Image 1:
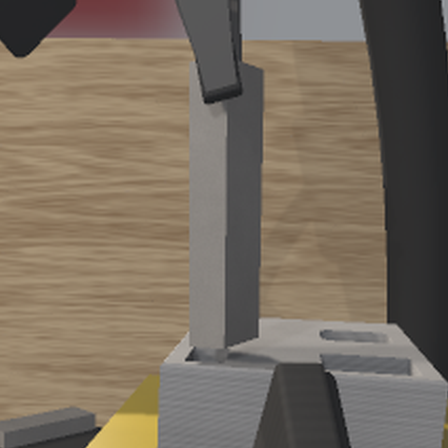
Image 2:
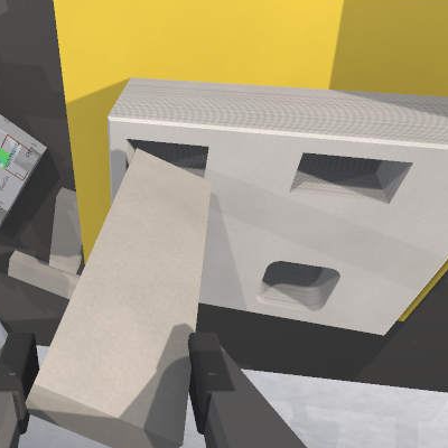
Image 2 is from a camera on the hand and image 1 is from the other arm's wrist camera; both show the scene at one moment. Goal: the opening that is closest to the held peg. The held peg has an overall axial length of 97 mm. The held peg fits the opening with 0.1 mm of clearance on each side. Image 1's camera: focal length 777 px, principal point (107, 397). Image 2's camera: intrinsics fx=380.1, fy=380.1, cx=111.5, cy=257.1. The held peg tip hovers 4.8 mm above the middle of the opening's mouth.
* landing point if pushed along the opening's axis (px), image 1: (224, 354)
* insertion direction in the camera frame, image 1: [-0.02, 0.97, 0.24]
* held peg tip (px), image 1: (224, 341)
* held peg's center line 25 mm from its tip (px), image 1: (225, 274)
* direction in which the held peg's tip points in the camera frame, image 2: [0.24, -0.66, 0.71]
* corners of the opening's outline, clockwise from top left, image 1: (194, 346), (230, 348), (224, 363), (184, 360)
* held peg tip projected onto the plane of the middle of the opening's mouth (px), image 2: (168, 173)
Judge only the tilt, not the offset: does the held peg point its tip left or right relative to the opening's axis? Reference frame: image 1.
right
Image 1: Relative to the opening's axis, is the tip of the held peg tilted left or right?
right
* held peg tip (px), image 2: (166, 180)
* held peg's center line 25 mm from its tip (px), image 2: (155, 218)
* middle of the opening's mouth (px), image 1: (208, 354)
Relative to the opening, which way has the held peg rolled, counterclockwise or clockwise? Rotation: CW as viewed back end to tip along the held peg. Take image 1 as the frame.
clockwise
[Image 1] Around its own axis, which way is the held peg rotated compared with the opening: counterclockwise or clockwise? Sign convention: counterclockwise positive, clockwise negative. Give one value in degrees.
-21
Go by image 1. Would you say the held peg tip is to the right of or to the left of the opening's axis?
right
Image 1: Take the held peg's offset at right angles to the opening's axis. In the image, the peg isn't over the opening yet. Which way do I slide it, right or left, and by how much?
Left, 5.9 mm
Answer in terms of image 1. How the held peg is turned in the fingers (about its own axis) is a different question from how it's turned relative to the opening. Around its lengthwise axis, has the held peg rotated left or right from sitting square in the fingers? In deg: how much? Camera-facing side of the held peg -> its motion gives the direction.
left, 20 deg
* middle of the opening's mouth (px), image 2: (165, 160)
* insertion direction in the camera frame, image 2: [0.25, -0.69, 0.68]
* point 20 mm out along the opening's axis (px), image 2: (156, 189)
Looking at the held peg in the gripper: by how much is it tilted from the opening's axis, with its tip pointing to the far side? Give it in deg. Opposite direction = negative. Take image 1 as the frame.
-1
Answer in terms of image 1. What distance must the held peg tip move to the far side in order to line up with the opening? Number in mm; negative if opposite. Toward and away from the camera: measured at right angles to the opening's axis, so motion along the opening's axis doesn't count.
-1.1
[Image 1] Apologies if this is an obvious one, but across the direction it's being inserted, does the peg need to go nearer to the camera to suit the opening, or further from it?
nearer
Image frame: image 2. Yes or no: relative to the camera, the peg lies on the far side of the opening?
Yes
